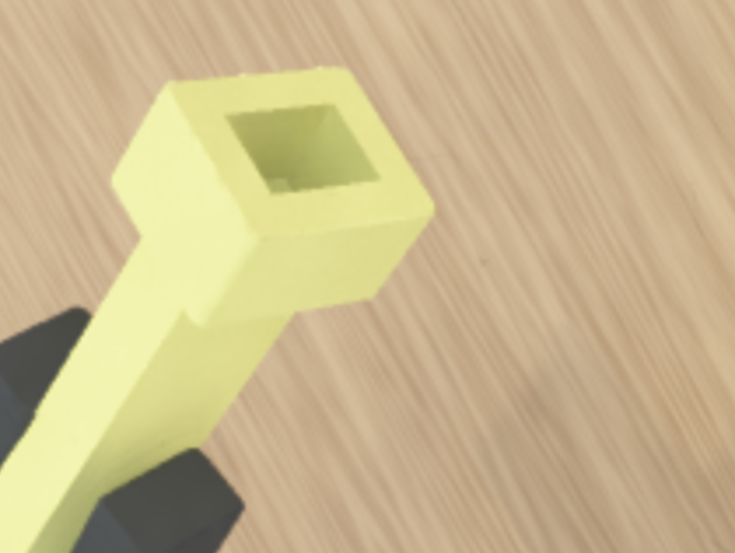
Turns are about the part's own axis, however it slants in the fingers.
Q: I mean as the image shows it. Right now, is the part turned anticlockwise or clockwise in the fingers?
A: Clockwise

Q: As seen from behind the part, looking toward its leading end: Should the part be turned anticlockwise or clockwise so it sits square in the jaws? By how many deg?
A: Clockwise, 12°
